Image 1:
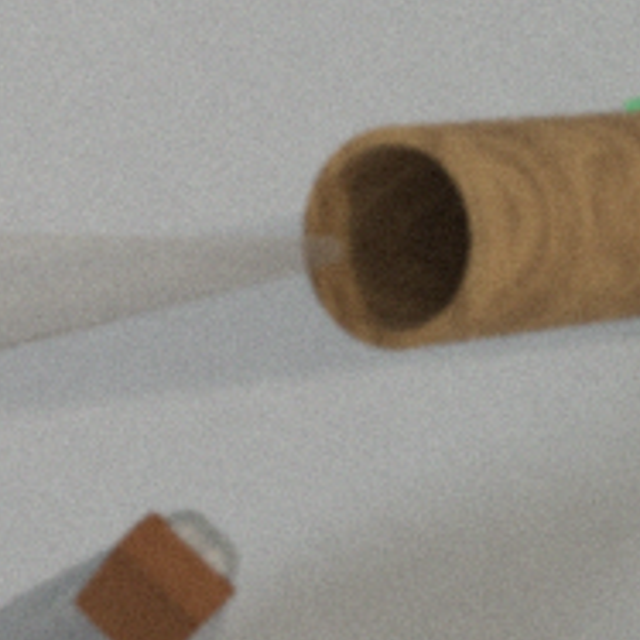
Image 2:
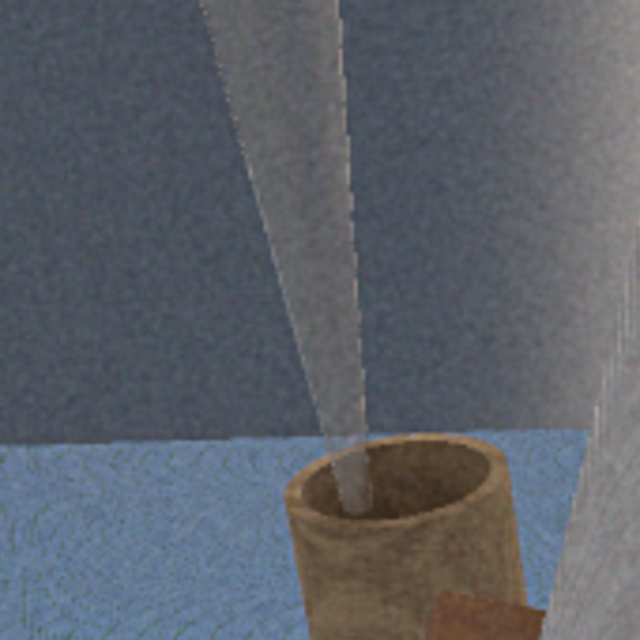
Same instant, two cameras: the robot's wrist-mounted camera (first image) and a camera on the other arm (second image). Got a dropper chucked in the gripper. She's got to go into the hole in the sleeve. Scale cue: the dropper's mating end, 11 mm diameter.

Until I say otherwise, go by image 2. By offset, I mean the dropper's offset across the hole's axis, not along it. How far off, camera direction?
5 mm too close to the camera.
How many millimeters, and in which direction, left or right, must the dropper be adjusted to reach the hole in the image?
3 mm, right
